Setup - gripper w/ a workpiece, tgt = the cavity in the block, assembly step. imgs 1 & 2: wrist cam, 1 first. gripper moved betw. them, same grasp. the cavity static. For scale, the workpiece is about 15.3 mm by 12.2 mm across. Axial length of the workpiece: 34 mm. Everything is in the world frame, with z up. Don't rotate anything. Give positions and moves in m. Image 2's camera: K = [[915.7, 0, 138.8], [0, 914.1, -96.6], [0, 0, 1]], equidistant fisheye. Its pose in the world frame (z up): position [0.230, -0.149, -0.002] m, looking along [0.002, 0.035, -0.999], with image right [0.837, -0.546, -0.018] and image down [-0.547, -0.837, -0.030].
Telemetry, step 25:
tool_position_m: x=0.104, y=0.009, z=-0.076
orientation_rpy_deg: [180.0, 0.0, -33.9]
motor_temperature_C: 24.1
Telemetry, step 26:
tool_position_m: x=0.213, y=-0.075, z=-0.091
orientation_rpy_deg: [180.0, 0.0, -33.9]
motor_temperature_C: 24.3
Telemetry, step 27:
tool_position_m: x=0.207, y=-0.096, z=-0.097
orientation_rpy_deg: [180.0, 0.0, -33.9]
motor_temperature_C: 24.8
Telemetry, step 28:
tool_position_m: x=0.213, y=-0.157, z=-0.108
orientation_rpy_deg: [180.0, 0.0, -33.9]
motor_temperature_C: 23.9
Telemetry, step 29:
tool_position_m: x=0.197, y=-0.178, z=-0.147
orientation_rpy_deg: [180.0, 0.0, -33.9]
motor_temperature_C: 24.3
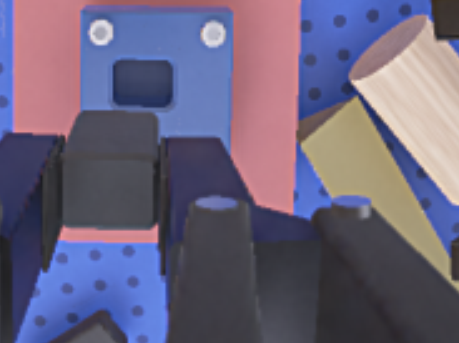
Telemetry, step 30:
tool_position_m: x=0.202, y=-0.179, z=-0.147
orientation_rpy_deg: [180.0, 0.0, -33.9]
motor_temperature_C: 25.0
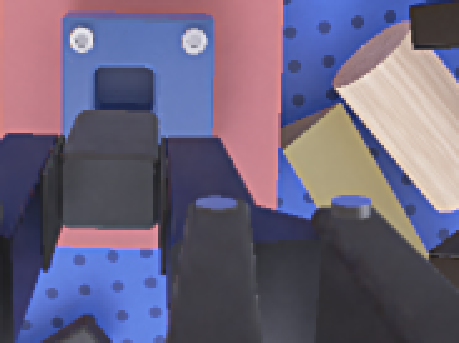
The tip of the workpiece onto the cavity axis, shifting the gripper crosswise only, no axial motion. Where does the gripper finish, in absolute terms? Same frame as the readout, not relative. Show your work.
Now at x=0.202, y=-0.179, z=-0.147
Move by x=-0.003, y=-0.002, z=0.000
x: 0.202 - 0.003 = 0.199
y: -0.179 - 0.002 = -0.181
z: -0.147 + 0.000 = -0.147
So: x=0.199, y=-0.181, z=-0.147
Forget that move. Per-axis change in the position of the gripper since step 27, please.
x=-0.005, y=-0.083, z=-0.050
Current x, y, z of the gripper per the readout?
x=0.202, y=-0.179, z=-0.147
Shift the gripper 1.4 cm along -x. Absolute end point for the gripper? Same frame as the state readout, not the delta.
x=0.188, y=-0.179, z=-0.147
